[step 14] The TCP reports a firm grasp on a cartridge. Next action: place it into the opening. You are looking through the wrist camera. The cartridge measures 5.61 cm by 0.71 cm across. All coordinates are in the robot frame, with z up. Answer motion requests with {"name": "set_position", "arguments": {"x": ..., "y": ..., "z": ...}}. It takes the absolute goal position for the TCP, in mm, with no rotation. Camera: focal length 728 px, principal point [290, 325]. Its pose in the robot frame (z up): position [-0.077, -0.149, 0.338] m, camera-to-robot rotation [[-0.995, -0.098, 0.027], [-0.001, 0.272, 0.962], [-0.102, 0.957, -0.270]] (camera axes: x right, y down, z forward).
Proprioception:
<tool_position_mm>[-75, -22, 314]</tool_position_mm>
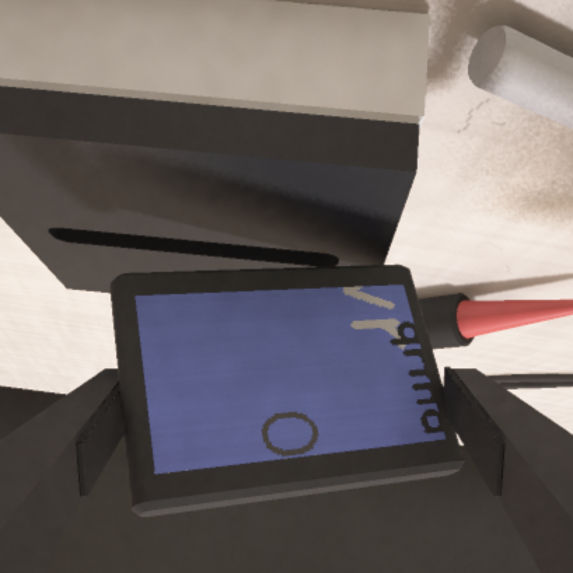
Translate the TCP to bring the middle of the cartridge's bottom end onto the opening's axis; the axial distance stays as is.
{"name": "set_position", "arguments": {"x": -60, "y": -15, "z": 314}}
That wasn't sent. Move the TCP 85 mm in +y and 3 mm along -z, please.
{"name": "set_position", "arguments": {"x": -75, "y": 63, "z": 311}}
